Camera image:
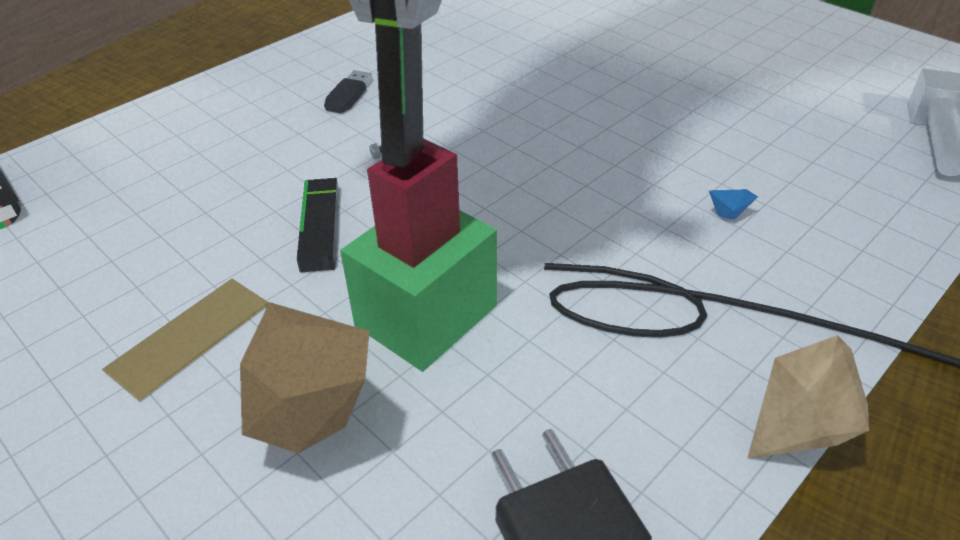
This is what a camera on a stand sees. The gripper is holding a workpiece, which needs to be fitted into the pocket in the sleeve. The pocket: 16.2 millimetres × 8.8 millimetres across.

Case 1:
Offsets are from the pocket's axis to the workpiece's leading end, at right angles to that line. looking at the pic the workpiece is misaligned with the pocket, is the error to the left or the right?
to the left

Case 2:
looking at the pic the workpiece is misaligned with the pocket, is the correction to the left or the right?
to the right

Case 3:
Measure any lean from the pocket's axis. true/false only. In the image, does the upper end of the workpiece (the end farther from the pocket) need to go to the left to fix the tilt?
true

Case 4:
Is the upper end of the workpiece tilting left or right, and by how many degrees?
Right, 3 degrees

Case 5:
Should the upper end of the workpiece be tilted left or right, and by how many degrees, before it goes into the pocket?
Left, 3 degrees

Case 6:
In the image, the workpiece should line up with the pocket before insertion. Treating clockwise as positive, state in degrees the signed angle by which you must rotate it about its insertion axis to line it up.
+19°

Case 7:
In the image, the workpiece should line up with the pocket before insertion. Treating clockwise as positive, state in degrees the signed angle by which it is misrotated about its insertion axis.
-19°

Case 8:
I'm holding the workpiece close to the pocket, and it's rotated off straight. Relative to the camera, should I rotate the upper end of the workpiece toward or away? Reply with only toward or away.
toward

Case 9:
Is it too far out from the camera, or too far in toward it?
Too far in toward the camera, 2 mm.

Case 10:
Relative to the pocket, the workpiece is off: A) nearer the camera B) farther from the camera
A
